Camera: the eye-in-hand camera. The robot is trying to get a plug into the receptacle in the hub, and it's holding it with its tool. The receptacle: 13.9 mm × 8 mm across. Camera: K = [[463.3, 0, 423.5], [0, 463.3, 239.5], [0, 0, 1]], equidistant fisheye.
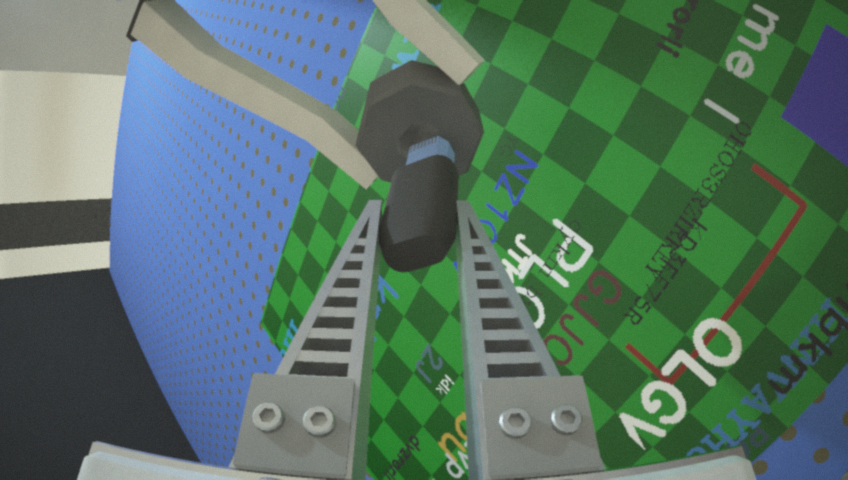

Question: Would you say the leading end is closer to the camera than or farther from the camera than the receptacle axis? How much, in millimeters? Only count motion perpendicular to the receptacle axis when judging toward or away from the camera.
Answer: farther, 3.0 mm

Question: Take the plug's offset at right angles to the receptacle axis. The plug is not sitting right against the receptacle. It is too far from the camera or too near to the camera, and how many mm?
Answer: Too far from the camera, by 3.0 mm.

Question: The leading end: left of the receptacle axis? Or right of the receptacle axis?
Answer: right

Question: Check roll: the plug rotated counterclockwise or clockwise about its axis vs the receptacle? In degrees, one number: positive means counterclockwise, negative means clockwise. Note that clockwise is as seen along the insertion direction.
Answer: -26

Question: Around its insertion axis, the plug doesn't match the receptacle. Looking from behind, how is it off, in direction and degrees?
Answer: Clockwise by 26°

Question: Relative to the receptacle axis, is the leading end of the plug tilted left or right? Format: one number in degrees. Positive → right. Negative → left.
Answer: 5

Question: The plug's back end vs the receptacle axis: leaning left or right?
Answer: left
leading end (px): (429, 150)
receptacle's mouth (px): (415, 139)
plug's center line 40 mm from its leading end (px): (416, 236)
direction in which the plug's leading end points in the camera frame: [0.08, -0.65, 0.75]
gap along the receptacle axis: 1.7 mm
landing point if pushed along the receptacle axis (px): (429, 147)
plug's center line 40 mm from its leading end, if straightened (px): (431, 239)
